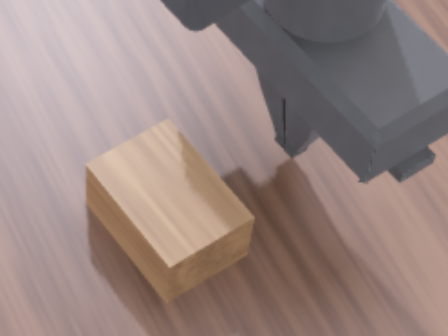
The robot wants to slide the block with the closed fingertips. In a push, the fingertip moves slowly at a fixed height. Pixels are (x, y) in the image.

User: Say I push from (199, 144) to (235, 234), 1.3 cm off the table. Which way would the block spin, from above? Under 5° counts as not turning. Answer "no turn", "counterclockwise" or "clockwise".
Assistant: clockwise
